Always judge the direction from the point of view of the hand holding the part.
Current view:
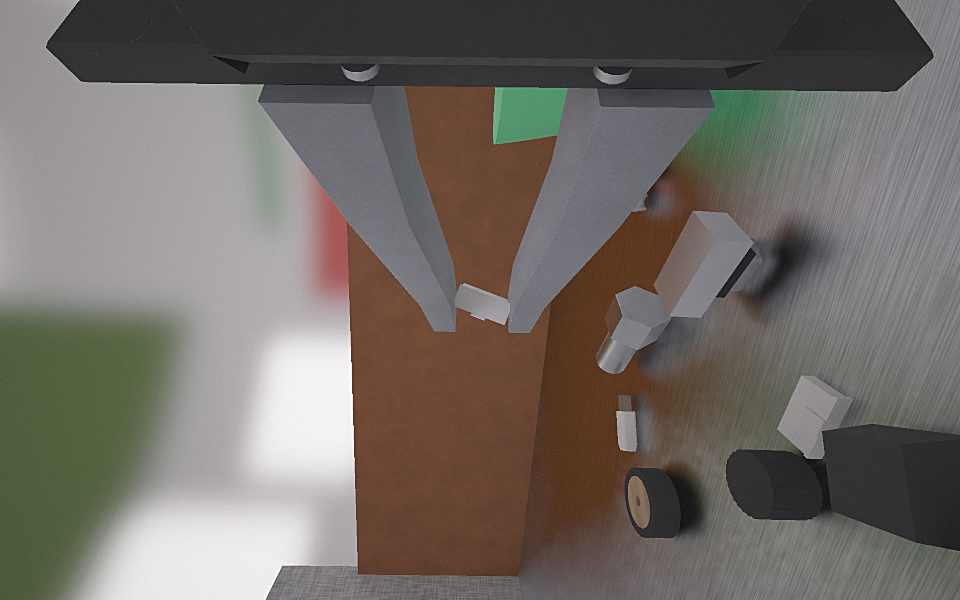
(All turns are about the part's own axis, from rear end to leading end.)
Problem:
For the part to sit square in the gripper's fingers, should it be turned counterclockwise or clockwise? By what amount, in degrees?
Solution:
counterclockwise, 20°

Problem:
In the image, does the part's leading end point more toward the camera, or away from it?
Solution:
away

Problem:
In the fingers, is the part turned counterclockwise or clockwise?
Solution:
clockwise
